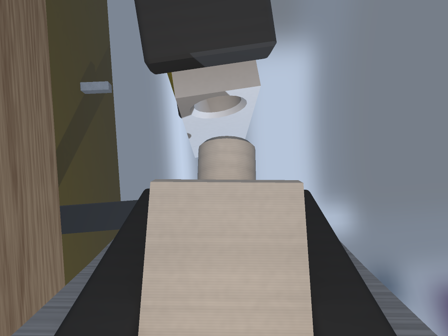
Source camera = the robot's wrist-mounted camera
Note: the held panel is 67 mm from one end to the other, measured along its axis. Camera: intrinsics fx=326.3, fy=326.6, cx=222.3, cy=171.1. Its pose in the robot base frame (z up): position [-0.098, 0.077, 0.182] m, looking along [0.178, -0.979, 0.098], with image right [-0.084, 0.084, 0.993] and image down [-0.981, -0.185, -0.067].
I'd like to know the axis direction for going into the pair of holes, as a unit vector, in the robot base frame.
[1.00, 0.00, -0.08]
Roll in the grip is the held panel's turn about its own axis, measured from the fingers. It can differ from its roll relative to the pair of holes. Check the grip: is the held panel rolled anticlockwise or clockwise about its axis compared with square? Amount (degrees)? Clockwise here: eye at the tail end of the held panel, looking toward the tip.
0 deg
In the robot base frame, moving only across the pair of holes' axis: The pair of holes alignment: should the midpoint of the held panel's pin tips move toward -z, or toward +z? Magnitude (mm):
+z, 1.4 mm
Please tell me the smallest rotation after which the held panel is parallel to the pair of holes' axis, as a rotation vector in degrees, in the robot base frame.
[1, 10, 7]
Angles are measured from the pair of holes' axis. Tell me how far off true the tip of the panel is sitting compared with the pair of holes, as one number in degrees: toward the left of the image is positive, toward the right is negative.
-10°
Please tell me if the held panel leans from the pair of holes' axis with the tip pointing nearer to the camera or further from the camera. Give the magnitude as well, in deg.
further, 8 deg
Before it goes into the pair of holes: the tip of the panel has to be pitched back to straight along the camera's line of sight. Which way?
Toward the lens
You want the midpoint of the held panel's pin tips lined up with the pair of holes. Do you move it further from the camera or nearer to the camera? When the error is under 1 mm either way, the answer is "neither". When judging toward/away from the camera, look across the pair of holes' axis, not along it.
further
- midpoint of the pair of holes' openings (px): [218, 132]
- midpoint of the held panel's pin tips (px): [226, 176]
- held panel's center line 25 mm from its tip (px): [225, 328]
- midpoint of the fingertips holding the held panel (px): [226, 236]
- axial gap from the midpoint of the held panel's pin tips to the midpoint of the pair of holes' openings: 12.3 mm
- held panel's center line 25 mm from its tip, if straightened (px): [251, 322]
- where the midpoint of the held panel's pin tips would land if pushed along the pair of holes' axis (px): [215, 112]
